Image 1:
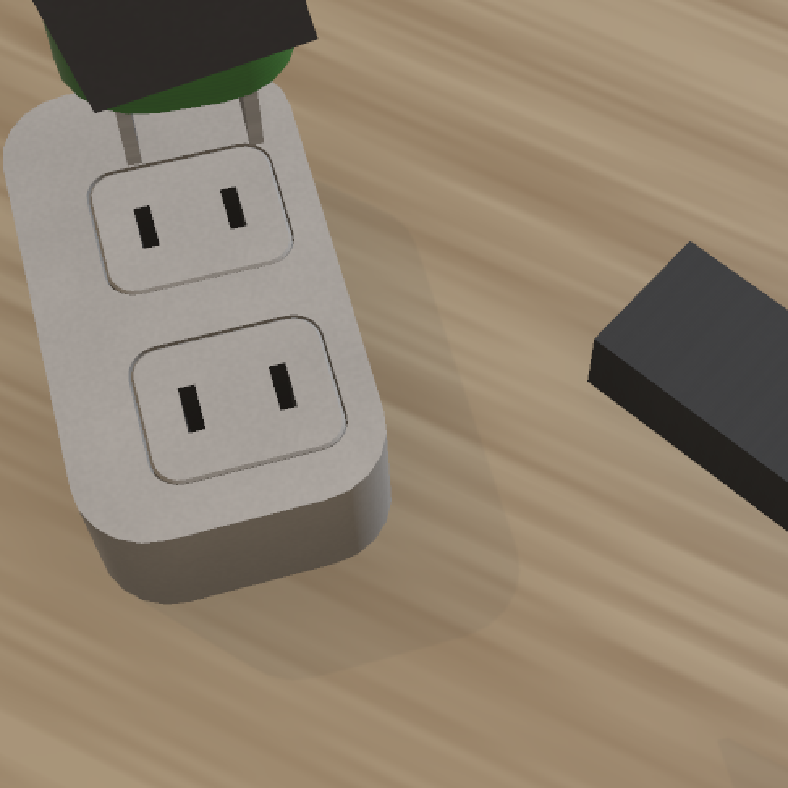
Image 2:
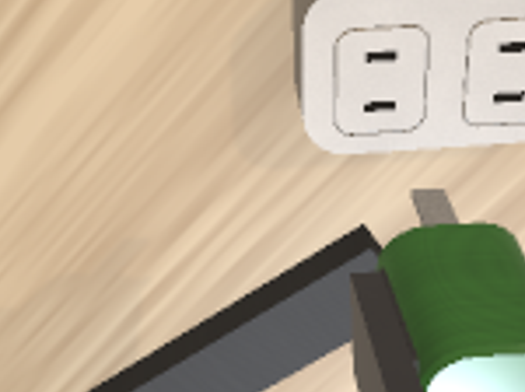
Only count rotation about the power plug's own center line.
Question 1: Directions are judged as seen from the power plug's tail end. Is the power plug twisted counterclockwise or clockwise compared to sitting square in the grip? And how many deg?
4 degrees clockwise
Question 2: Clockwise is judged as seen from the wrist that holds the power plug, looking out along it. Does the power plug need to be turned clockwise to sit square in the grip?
No
